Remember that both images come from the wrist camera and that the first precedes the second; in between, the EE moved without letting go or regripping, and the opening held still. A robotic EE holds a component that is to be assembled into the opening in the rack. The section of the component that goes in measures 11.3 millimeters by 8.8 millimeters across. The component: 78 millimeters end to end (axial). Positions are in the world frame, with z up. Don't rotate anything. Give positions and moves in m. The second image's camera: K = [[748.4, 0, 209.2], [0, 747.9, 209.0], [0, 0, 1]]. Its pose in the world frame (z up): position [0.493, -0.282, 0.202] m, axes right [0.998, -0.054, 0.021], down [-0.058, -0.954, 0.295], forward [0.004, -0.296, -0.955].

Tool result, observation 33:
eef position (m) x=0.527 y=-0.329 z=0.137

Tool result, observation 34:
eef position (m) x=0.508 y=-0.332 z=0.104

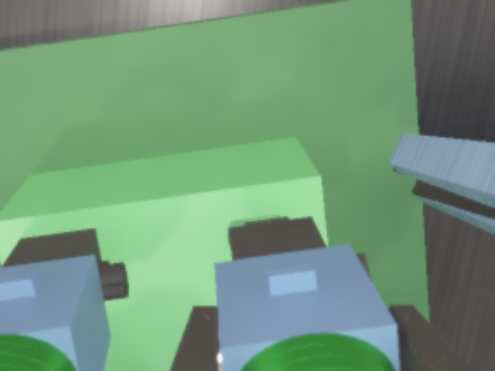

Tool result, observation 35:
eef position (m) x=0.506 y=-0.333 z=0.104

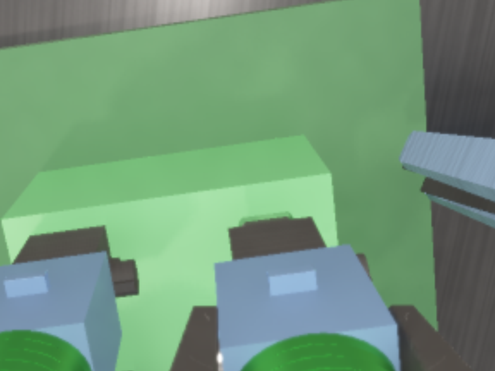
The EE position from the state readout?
x=0.506 y=-0.333 z=0.104
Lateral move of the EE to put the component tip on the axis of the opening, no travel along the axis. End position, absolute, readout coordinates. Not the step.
x=0.506 y=-0.333 z=0.104
